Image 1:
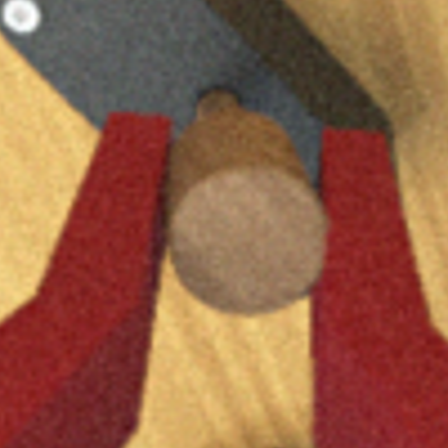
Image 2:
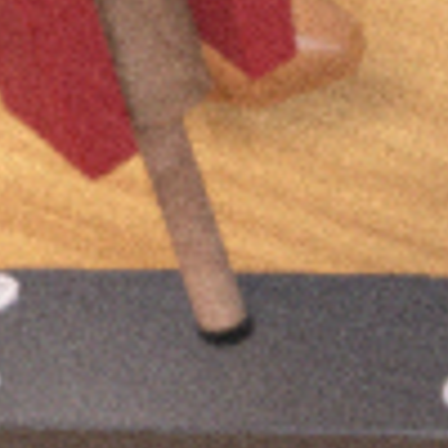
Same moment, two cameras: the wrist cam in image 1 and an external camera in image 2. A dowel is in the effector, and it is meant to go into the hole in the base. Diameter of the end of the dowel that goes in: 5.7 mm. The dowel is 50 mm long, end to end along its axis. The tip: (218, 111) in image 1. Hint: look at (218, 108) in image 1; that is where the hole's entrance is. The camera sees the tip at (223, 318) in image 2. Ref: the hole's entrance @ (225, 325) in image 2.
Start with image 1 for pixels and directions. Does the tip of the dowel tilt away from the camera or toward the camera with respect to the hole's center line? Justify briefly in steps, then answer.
If it were straight, the dowel would be seen about 31° from end-on
It's seen about 14° from end-on
Its back end leans 31 - 14 = 17° toward the camera, so its tip points away from the camera
=> Away
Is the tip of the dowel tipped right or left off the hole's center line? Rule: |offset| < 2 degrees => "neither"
Left
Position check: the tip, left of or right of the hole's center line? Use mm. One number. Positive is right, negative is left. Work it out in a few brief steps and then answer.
Tip at (218, 111), hole at (218, 108)
Gap along the axis ≈ 1.0 mm
Pushed straight in, it lands at (218, 107)
Its miss has a component of 0.0 px right
Scale that way ≈ 7.5 px/mm
Offset = 0.0 / 7.5 = 0.0 mm
=> 0.0
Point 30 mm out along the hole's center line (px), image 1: (202, 248)
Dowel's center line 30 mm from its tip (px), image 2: (143, 84)
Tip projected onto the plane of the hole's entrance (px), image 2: (224, 324)
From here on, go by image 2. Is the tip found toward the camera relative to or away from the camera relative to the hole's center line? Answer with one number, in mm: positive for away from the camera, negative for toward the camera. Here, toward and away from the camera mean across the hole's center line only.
0.2
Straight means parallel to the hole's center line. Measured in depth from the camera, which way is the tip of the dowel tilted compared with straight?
Toward the camera
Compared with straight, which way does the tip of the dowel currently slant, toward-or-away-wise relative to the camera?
Toward the camera
